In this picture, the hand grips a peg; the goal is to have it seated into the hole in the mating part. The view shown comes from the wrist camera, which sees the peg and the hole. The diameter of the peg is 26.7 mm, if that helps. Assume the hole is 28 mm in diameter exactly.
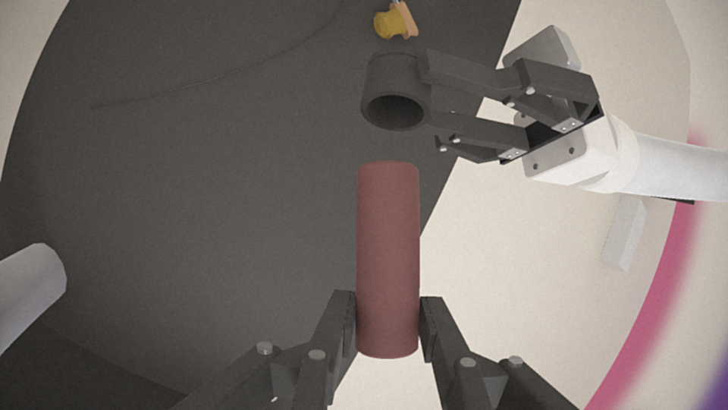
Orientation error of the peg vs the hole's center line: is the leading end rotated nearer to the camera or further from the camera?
Nearer

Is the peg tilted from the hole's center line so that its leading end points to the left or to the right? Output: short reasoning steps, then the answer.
Leading end at (387, 168)
50 mm back along its center line: (387, 285)
If it were straight, that would be at (373, 285)
The difference has a component of 14.8 px to the right
At about 2.48 px/mm, that's 14.8 / 2.48 = 6.0 mm
Its rear end leans asin(6.0 / 50) = 7° that way, so its leading end points to the left
So: Left

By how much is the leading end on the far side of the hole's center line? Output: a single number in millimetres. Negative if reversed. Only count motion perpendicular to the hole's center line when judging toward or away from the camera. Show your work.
Leading end at (387, 168), hole at (395, 112)
Gap along the axis ≈ 30.9 mm
Pushed straight in, it lands at (394, 110)
Its miss has a component of 2.4 px nearer to the camera
Scale that way ≈ 1.19 px/mm
Offset = 2.4 / 1.19 = 2.0 mm
So: -2.0

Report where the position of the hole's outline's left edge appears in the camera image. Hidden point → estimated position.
(366, 109)

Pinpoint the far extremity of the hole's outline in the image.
(393, 127)

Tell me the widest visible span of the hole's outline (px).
58

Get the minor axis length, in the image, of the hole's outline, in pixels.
33

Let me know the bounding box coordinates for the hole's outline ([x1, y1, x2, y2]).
[366, 94, 423, 128]

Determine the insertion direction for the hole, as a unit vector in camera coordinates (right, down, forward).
[0.13, -0.94, 0.30]

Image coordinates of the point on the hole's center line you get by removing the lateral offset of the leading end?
(388, 170)
